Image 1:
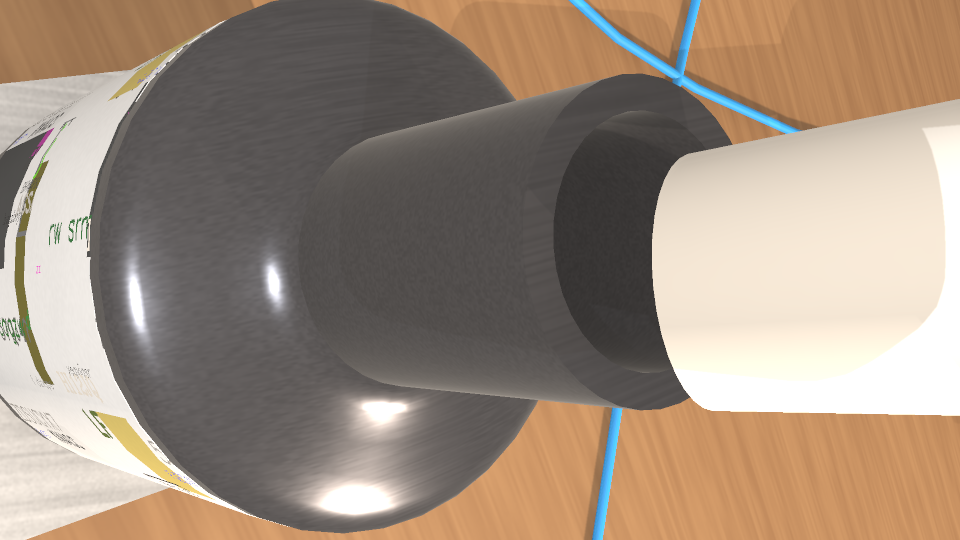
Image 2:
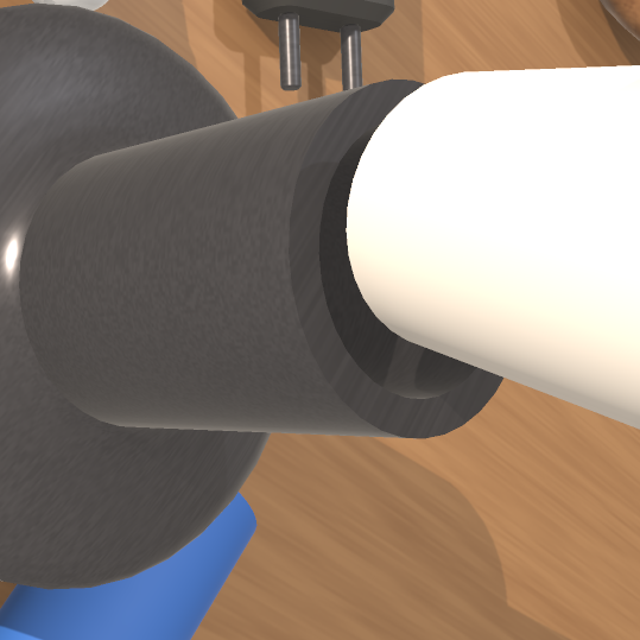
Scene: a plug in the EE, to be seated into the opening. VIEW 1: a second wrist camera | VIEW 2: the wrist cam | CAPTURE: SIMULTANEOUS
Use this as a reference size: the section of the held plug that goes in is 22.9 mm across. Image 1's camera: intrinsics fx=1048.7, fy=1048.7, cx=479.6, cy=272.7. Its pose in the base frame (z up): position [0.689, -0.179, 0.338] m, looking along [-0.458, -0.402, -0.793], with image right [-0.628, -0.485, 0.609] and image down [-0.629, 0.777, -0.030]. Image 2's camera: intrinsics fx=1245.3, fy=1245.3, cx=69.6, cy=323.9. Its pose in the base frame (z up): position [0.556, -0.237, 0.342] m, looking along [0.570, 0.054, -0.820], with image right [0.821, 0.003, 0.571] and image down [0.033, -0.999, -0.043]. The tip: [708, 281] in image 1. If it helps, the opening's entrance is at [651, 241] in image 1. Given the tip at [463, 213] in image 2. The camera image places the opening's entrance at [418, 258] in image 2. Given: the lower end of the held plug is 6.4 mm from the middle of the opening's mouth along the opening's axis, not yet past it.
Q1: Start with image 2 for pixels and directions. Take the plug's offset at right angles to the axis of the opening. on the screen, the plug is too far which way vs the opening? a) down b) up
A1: b
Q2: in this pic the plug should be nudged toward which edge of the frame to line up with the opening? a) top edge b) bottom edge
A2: b
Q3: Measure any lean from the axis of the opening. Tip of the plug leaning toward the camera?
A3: No
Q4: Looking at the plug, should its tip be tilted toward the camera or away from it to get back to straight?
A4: toward
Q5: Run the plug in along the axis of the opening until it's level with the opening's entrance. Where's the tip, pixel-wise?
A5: [398, 222]
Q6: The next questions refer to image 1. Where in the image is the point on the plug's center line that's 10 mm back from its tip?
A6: [828, 270]
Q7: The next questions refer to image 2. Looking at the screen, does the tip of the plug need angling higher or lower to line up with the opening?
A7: Lower
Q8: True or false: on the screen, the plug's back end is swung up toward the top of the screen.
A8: False
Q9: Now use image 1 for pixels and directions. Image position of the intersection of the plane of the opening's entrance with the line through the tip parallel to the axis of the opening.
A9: [652, 282]
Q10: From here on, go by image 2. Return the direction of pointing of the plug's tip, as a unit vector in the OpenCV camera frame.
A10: [-0.38, -0.19, 0.90]
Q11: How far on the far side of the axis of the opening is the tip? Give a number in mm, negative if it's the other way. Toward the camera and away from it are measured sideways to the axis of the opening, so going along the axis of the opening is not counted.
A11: -1.9
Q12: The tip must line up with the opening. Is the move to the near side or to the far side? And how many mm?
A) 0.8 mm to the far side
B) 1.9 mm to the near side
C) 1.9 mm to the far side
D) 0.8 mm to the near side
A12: C
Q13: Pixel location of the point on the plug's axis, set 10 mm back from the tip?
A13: [557, 228]
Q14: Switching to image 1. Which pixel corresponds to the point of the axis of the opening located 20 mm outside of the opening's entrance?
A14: [851, 226]
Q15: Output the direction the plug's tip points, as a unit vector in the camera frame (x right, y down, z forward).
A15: [-0.82, 0.09, 0.57]
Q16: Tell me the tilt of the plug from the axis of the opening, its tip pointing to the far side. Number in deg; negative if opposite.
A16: -17.8
